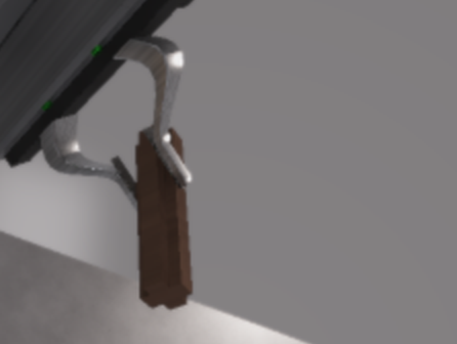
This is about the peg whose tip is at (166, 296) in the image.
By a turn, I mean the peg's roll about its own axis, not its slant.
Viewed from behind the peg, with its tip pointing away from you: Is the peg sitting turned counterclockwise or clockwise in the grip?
Counterclockwise
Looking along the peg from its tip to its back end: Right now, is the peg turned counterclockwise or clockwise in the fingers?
Clockwise
